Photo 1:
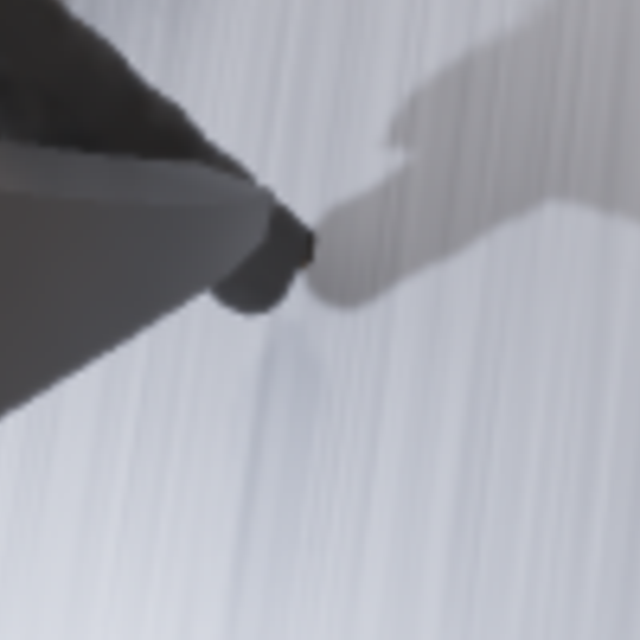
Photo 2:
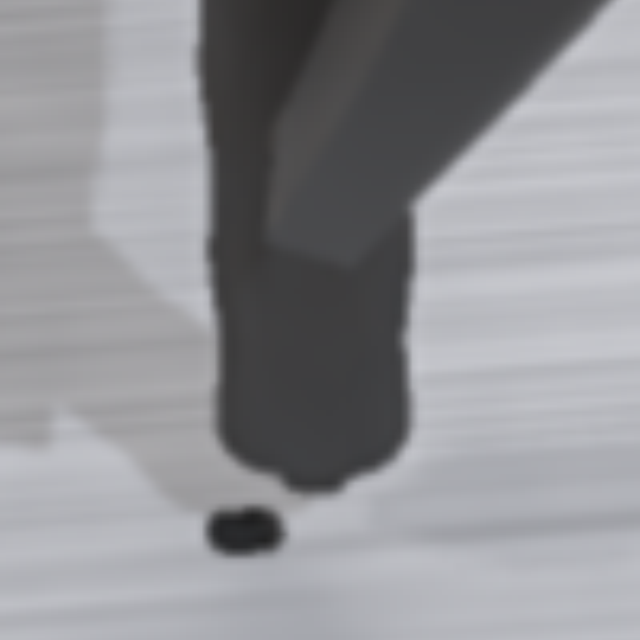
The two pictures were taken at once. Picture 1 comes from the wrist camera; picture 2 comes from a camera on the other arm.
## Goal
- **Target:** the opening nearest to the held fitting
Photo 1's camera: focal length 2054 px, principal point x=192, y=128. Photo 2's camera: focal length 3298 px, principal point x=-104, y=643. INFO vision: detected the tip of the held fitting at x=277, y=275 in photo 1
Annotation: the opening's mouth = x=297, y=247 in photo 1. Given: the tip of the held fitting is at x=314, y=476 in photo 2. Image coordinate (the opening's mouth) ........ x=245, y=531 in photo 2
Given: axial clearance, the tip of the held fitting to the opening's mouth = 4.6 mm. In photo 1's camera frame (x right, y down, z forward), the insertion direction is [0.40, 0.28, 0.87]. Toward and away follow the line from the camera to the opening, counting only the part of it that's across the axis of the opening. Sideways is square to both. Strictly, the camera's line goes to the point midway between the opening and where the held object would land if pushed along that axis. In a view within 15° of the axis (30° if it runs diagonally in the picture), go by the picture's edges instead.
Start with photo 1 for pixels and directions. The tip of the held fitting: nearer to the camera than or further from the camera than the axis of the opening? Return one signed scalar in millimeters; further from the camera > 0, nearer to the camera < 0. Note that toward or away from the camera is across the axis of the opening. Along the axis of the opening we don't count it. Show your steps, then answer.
Photo 1: tip at x=277, y=275, opening at x=297, y=247
Photo 2: tip at x=314, y=476, opening at x=245, y=531
Let g be the gap along the axis, d the offset away from photo 1's camera, and s the offset downward in photo 1
s ≈ 3.5 mm
In photo 1 it looks 0.2 mm out along the axis: 0.42 g + 0.91 d - 0.02 s = 0.2
In photo 2 it looks 3.6 mm out along the axis: 0.62 g - 0.76 d - 0.18 s = 3.6
Solving: g = 4.6 mm, d = -1.8 mm
Answer: -1.8
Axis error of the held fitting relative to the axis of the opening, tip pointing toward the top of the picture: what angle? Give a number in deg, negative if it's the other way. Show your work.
Tip at x=277, y=275
50 mm back along its center line: x=58, y=91
If it were straight, that would be at x=46, y=140
The difference has a component of 47.3 px toward the top of the picture
At about 12.55 px/mm, that's 47.3 / 12.55 = 3.8 mm
Its tail end leans asin(3.8 / 50) = 4° that way, so its tip points toward the bottom of the picture
Answer: -4
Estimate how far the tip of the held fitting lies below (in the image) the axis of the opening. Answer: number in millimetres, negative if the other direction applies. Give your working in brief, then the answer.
Tip at x=277, y=275, opening at x=297, y=247
Gap along the axis ≈ 4.6 mm
Pushed straight in, it lands at x=294, y=285
Its miss has a component of 33.9 px toward the bottom of the picture
Scale that way ≈ 9.73 px/mm
Offset = 33.9 / 9.73 = 3.5 mm
Answer: 3.5
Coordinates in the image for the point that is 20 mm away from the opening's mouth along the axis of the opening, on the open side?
x=221, y=199
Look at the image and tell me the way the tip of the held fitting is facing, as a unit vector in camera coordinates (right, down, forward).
[0.39, 0.36, 0.85]
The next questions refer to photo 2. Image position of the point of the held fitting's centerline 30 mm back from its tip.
x=309, y=122
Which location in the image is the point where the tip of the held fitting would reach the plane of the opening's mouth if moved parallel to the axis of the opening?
x=308, y=523
